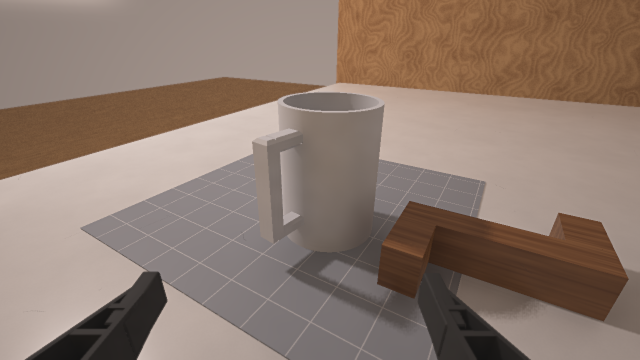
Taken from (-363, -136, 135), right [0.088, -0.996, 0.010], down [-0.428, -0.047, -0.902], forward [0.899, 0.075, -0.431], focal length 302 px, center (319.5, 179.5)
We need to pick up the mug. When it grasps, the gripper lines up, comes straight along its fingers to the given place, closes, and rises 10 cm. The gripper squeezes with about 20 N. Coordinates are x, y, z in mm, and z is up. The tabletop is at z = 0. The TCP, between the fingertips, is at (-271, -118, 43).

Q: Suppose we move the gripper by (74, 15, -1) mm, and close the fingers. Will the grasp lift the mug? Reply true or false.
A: true

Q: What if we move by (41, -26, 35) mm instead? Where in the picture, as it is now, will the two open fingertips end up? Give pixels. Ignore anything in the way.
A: (248, 170) and (467, 172)

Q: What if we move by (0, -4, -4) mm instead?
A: (175, 294) and (427, 295)

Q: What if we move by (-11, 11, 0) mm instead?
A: (119, 306) and (395, 307)
